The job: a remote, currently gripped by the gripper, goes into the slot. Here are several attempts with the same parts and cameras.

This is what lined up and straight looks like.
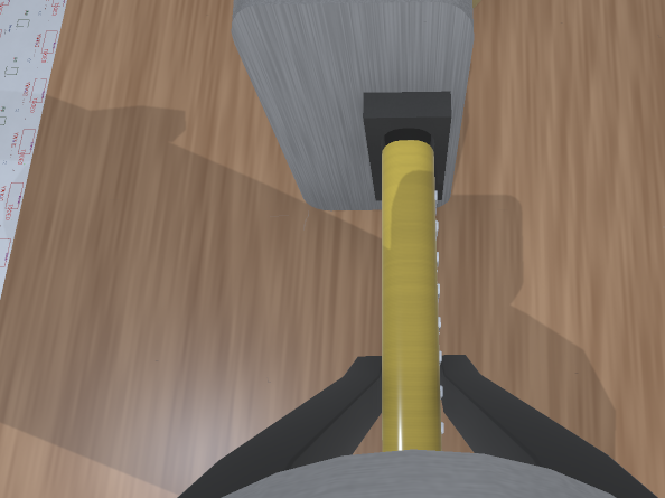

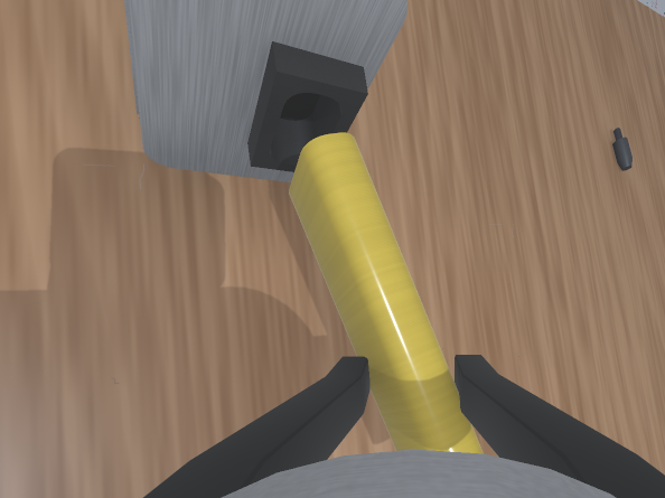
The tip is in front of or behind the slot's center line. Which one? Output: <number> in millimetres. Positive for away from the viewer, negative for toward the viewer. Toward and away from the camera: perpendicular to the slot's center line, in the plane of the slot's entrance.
-5
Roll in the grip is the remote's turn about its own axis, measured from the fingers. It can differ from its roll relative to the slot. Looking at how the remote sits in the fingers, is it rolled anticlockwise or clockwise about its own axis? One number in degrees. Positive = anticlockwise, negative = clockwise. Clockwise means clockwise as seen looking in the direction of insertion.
-27.1

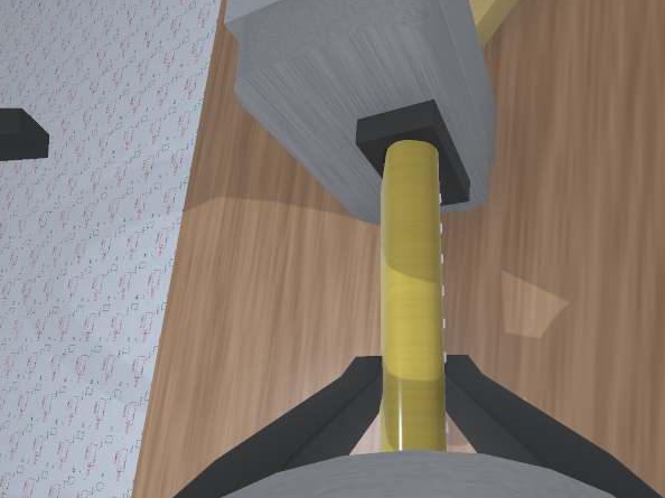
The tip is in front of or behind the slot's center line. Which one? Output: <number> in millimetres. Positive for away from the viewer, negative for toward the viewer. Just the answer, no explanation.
-5
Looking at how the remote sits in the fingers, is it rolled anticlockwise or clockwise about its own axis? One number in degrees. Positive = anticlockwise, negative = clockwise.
-9.1

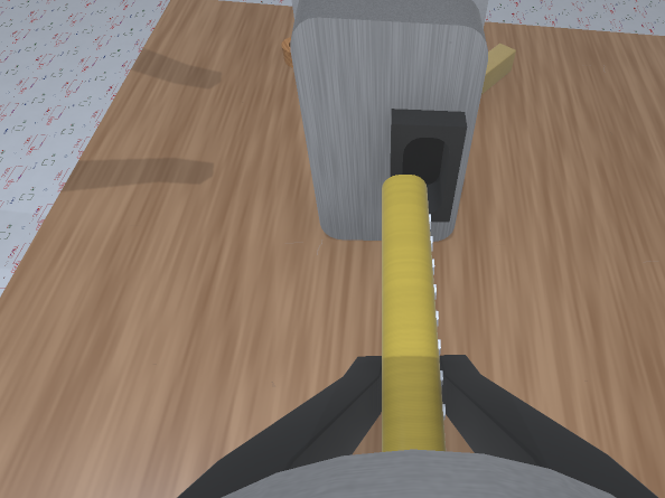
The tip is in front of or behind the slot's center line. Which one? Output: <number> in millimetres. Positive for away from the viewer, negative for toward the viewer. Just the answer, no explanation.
6
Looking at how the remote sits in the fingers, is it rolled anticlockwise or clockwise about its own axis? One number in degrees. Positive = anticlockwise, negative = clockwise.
0.2

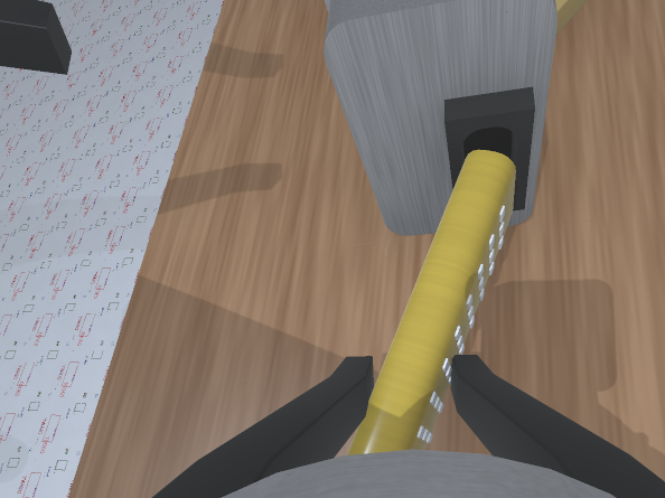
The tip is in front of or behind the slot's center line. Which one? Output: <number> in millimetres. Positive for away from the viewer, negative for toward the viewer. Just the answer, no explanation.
3
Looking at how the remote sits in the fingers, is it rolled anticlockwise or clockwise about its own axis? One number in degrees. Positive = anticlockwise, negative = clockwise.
10.9

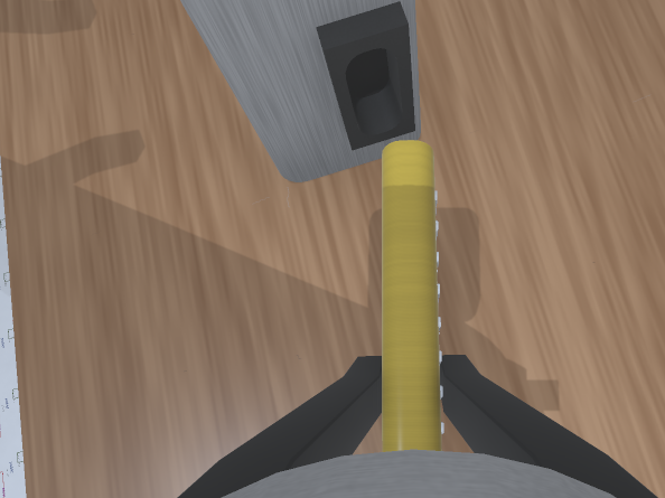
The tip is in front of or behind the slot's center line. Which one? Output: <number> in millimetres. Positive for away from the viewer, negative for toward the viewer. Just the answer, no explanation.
7
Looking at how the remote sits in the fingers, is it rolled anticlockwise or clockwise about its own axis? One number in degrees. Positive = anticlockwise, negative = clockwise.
0.0

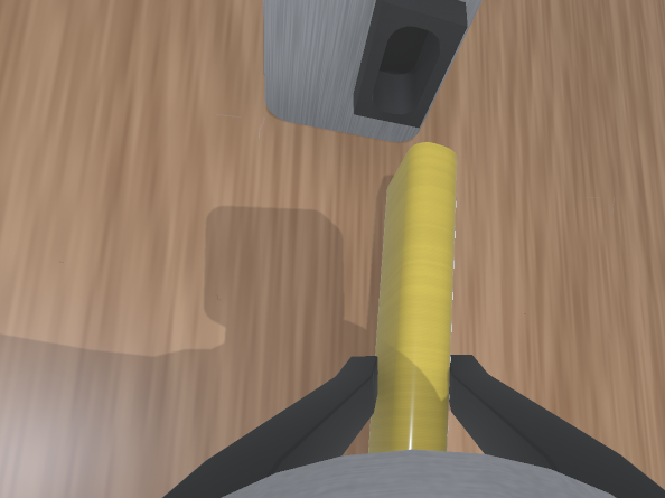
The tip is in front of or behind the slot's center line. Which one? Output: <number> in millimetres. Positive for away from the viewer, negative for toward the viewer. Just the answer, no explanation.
11
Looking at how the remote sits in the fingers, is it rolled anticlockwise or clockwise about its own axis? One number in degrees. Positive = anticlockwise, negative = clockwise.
-21.2

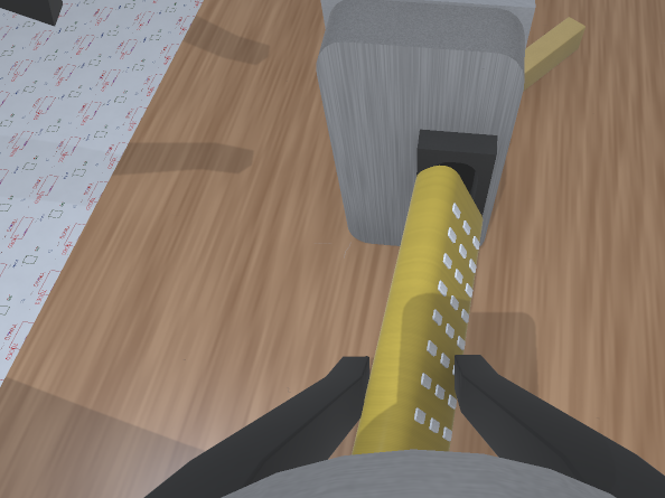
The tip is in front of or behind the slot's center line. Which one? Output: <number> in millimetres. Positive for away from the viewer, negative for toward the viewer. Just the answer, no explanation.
0
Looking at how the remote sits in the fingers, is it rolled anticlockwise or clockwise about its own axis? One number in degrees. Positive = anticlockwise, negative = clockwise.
30.4
